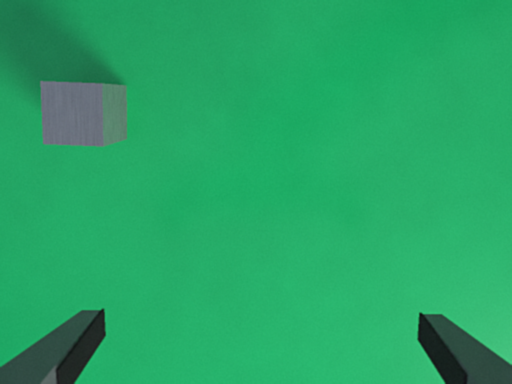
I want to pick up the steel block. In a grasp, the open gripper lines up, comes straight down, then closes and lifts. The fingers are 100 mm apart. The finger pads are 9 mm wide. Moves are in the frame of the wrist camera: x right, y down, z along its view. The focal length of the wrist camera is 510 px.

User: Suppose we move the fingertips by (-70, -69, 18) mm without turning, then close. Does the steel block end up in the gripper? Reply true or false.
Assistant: false
